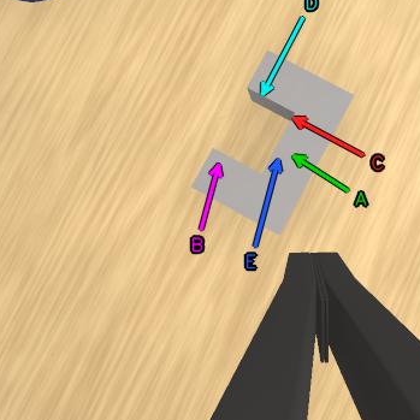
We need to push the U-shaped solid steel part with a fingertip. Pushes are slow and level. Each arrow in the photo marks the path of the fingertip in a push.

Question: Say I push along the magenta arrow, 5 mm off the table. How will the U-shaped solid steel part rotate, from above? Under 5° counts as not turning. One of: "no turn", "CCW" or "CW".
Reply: CW
